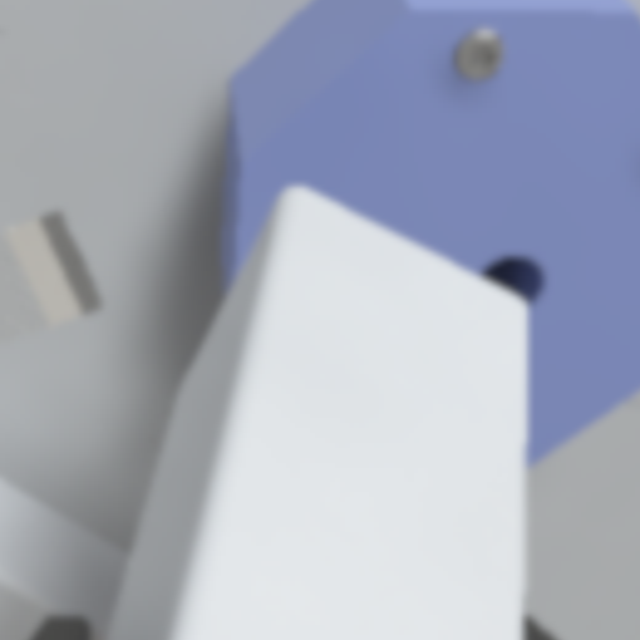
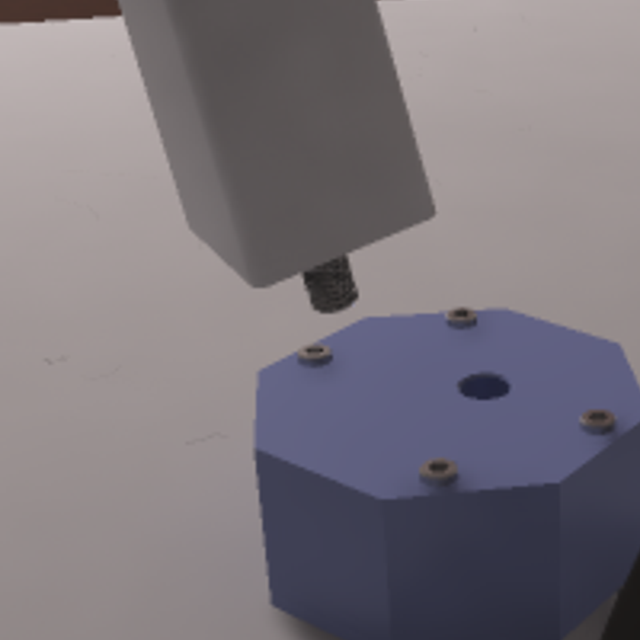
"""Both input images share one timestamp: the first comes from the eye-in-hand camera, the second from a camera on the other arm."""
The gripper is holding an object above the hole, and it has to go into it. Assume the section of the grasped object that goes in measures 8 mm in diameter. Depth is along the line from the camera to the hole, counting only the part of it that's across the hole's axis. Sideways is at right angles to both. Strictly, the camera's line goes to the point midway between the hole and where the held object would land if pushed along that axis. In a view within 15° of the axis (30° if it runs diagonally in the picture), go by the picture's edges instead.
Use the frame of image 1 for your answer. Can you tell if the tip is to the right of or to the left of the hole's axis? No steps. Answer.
left
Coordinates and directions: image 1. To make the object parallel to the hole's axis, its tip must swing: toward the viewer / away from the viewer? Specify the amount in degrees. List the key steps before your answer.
Tip at [354, 304]
50 mm back along its center line: [319, 514]
If it were straight, that would be at [411, 550]
The difference has a component of 57.1 px toward the viewer
At about 8.2 px/mm, that's 57.1 / 8.2 = 7.0 mm
Its rear end leans asin(7.0 / 50) = 8° that way, so its tip points away from the viewer
=> toward, 8°
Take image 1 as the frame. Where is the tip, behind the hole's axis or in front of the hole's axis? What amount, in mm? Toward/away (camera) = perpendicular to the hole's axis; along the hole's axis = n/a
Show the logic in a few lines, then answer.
Image 1: tip at [354, 304], hole at [509, 288]
Image 2: tip at [335, 301], hole at [485, 386]
Let g be the gap along the axis, d the offset away from image 1's camera, and s the offset to the right in image 1
s ≈ -19.5 mm
In image 1 it looks -6.3 mm out along the axis: 0.51 g + 0.86 d + 0.08 s = -6.3
In image 2 it looks 14.6 mm out along the axis: 0.88 g - 0.12 d + 0.45 s = 14.6
Solving: g = 23.9 mm, d = -19.7 mm
=> in front, 19.7 mm
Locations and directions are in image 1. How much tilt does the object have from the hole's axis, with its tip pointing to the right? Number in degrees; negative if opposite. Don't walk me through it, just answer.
8
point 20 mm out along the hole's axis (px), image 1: [538, 360]
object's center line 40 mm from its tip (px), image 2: [267, 73]
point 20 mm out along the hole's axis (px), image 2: [482, 286]
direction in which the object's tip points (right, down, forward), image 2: [0.12, 0.83, 0.54]
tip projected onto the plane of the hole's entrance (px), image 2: [345, 428]
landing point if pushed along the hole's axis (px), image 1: [334, 220]
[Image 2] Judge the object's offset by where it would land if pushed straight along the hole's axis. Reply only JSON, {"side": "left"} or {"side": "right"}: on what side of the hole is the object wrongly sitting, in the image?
{"side": "left"}
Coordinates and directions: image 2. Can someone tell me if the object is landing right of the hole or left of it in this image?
It's landing left of it.
